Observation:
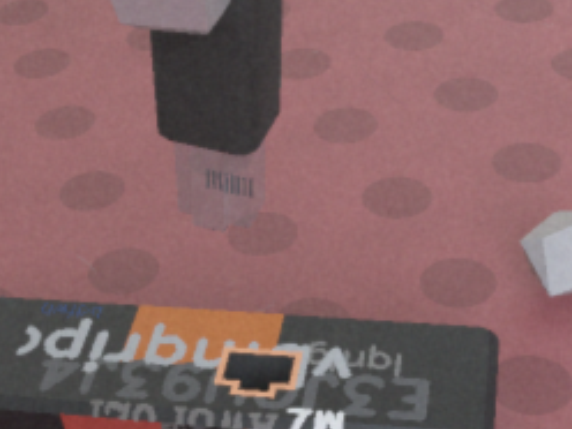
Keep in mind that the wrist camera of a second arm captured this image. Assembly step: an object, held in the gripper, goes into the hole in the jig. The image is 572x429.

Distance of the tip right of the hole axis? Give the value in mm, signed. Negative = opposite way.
-3
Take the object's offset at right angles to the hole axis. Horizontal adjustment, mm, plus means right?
3 mm
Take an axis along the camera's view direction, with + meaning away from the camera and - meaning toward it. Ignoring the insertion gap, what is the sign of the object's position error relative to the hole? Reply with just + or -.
-
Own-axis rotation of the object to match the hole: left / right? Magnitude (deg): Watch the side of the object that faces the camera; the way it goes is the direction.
right, 10°
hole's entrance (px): (258, 368)
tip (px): (221, 208)
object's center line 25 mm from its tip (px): (217, 59)
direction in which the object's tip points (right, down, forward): [0.01, 0.61, 0.79]
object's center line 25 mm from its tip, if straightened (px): (203, 55)
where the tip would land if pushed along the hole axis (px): (241, 374)
